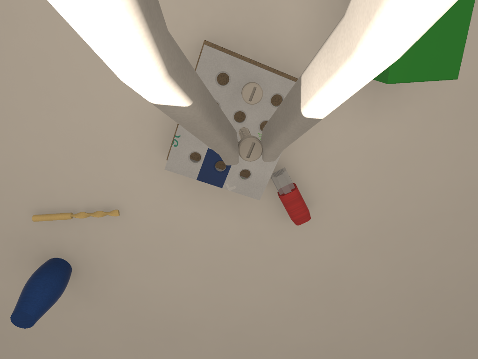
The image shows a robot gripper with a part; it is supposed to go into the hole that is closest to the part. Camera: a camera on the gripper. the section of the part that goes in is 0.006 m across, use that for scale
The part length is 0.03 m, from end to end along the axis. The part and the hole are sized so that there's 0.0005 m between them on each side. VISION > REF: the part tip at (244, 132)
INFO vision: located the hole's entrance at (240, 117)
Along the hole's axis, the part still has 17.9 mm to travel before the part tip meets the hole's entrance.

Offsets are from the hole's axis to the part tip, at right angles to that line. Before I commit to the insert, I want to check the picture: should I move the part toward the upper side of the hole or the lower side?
Move it toward the upper side in the picture.

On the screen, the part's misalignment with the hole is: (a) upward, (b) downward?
(b) downward

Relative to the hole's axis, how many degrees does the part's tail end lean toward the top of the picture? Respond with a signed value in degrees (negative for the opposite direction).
1
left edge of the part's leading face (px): (238, 132)
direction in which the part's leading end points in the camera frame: [-0.09, -0.40, 0.91]
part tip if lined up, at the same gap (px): (241, 125)
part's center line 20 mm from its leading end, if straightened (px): (246, 144)
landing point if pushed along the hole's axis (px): (242, 123)
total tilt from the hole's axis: 2 deg
